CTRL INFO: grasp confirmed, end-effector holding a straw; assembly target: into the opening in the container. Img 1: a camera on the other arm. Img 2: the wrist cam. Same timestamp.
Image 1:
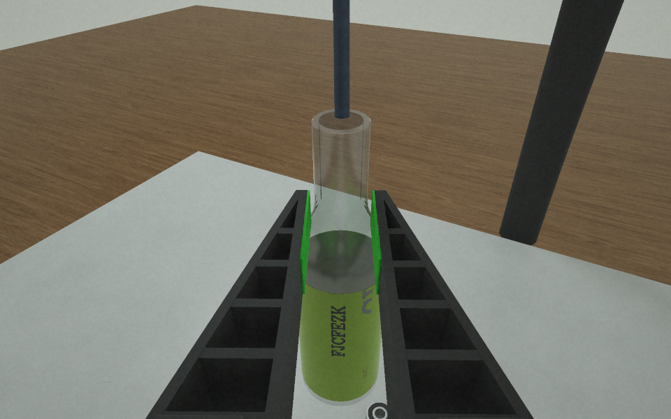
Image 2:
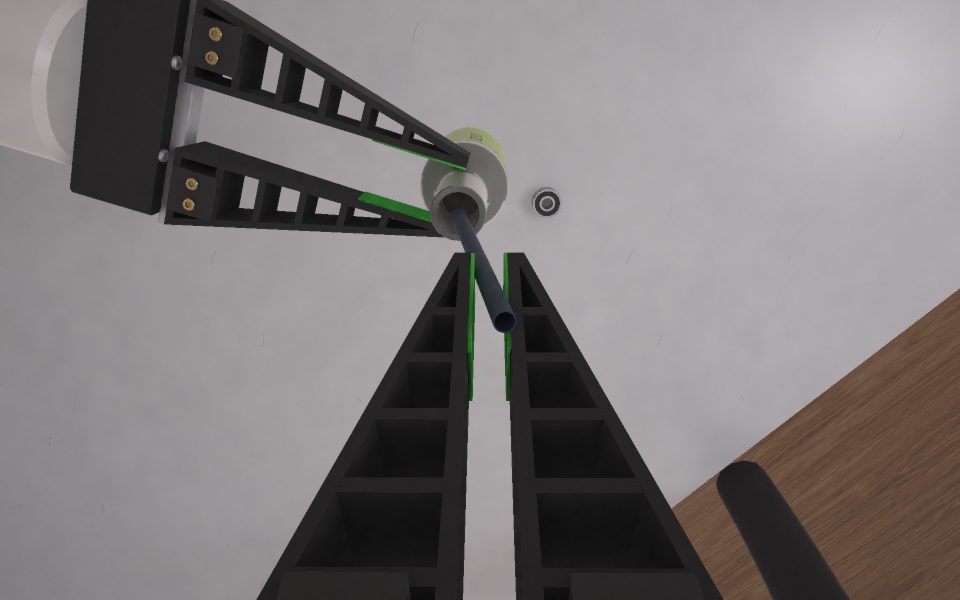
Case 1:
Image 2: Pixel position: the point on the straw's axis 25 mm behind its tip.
(466, 234)
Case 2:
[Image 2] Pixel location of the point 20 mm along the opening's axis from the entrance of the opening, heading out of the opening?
(455, 226)
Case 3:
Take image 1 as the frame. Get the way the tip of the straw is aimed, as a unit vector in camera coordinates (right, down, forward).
[0.01, 0.89, 0.45]
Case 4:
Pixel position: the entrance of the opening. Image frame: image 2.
(457, 213)
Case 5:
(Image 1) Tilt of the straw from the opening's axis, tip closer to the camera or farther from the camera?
Closer
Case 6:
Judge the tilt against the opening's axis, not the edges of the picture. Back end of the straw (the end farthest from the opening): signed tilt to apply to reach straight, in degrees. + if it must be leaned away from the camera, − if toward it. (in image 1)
-9°
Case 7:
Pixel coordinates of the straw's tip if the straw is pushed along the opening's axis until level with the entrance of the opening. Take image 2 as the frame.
(458, 214)
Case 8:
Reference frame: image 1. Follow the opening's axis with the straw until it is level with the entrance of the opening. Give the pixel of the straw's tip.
(342, 119)
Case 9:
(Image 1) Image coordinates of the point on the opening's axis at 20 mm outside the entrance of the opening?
(341, 57)
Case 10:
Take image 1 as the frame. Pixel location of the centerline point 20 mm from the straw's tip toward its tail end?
(341, 51)
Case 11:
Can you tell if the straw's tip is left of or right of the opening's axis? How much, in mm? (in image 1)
0 mm
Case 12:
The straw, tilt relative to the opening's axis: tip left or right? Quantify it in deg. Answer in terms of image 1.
1 degree right
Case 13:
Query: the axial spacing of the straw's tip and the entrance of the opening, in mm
1
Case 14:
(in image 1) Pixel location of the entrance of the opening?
(341, 119)
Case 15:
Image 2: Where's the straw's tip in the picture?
(458, 215)
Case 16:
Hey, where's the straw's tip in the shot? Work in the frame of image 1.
(342, 116)
